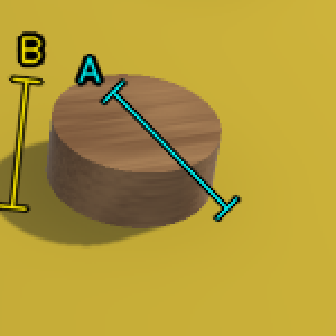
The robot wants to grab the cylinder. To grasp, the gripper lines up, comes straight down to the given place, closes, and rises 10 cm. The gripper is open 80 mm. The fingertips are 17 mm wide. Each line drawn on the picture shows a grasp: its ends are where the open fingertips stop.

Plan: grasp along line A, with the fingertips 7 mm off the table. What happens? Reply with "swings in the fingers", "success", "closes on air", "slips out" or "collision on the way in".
success
